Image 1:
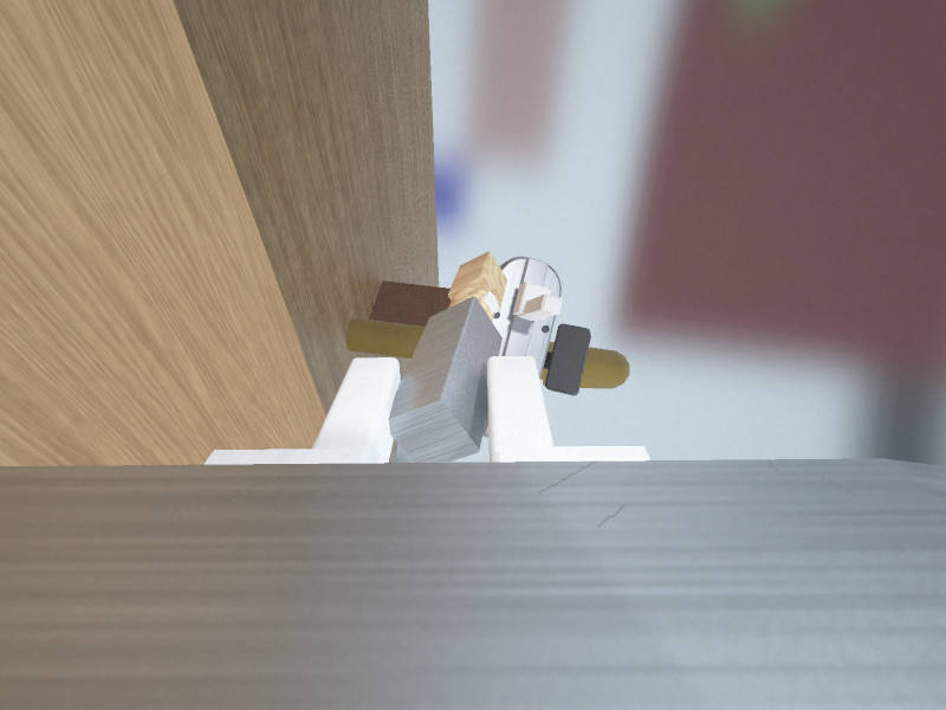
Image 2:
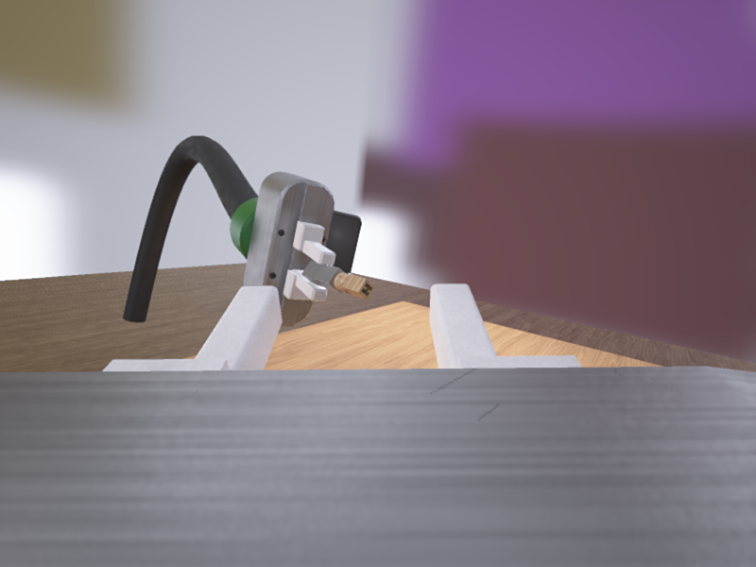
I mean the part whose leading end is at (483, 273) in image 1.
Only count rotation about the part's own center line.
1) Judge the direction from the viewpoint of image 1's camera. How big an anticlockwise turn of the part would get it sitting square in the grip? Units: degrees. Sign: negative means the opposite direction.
-30.5
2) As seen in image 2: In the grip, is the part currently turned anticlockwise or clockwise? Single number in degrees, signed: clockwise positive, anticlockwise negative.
30.5
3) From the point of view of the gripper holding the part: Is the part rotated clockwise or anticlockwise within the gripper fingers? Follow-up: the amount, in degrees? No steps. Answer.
Anticlockwise, 30.5°
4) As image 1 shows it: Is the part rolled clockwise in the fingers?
No
